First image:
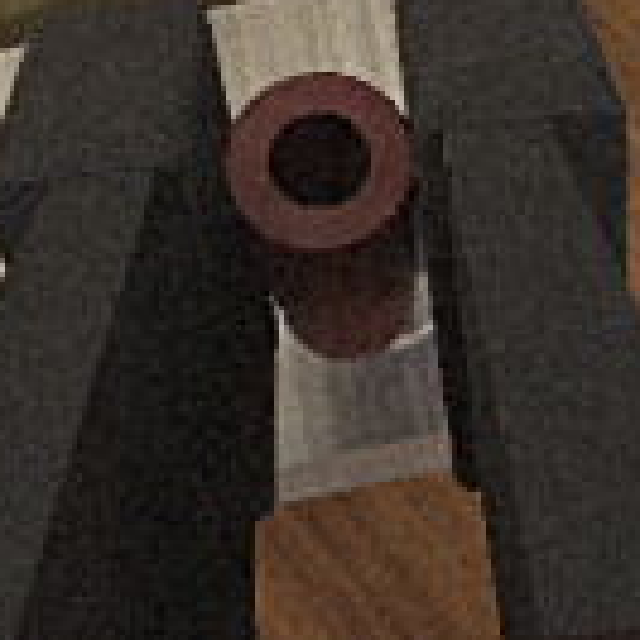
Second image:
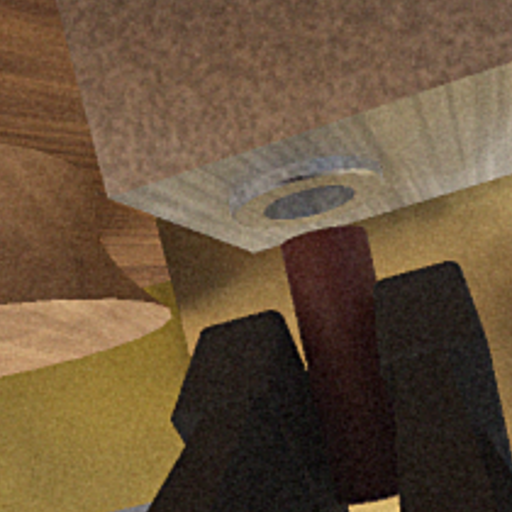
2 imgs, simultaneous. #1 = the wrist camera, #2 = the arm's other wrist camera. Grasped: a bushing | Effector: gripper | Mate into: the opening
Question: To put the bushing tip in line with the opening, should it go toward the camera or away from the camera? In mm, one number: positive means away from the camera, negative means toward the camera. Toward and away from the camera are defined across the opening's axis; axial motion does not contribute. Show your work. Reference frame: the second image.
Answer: The second image: leading end at [323, 239], opening at [309, 203]
The first image: leading end at [347, 293], opening at [364, 228]
Let g be the gap along the axis, d the offset away from the second image's camera, and s the offset to the right in the second image
s ≈ 0.5 mm
In the second image it looks 4.3 mm out along the axis: 0.96 g + 0.28 d = 4.3
In the first image it looks -4.3 mm out along the axis: 0.29 g + 0.92 d + 0.27 s = -4.3
Solving: g = 6.5 mm, d = -6.9 mm
Answer: 6.9
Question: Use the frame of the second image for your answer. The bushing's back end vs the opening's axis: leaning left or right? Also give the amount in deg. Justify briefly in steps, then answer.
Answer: Leading end at [323, 239]
30 mm back along its center line: [378, 489]
If it were straight, that would be at [388, 486]
The difference has a component of 10.4 px left
At about 8.53 px/mm, that's 10.4 / 8.53 = 1.2 mm
Its back end leans asin(1.2 / 30) = 2° that way, so its leading end points right
Answer: left, 2°
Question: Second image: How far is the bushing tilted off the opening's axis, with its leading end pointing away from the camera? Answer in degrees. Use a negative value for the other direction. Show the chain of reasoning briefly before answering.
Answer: If it were straight, the bushing would be seen about 77° from end-on
It's seen about 77° from end-on
Its back end leans 77 - 77 = 0°
Answer: 0
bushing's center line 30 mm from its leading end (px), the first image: [319, 162]
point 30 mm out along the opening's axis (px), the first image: [326, 85]
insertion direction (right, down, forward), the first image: [0.05, 0.34, 0.94]
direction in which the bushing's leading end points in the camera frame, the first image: [0.01, 0.33, 0.94]
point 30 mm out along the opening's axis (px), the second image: [368, 430]
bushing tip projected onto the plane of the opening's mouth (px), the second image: [309, 185]
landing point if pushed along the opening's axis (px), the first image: [354, 312]
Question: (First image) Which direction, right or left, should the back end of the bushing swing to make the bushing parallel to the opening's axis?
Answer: left
